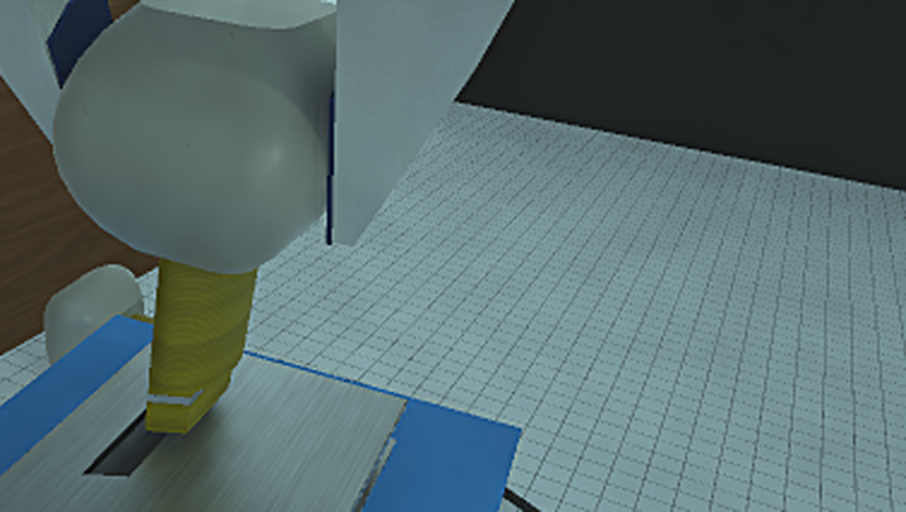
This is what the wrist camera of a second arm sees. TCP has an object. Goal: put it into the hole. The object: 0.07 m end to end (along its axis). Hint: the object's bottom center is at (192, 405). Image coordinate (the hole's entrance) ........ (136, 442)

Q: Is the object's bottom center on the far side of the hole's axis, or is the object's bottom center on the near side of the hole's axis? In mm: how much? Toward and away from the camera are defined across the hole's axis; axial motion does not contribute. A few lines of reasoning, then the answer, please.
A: Bottom at (192, 405), hole at (136, 442)
Gap along the axis ≈ 2.2 mm
Pushed straight in, it lands at (191, 414)
Its miss has a component of 32.5 px to the far side
Scale that way ≈ 2.62 px/mm
Offset = 32.5 / 2.62 = 12.4 mm
Answer: far side, 12.4 mm
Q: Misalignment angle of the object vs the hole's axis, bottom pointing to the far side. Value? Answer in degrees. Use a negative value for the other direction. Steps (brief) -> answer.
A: Bottom at (192, 405)
50 mm back along its center line: (226, 147)
If it were straight, that would be at (221, 146)
The difference has a component of 0.6 px to the near side
At about 1.69 px/mm, that's 0.6 / 1.69 = 0.4 mm
Its rear end leans asin(0.4 / 50) = 0° that way
Answer: 0
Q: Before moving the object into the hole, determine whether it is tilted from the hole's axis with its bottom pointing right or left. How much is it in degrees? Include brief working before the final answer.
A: Bottom at (192, 405)
50 mm back along its center line: (226, 147)
If it were straight, that would be at (221, 146)
The difference has a component of 5.0 px right
At about 5.93 px/mm, that's 5.0 / 5.93 = 0.8 mm
Its rear end leans asin(0.8 / 50) = 1° that way, so its bottom points left
Answer: left, 1 degree
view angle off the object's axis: 59 degrees
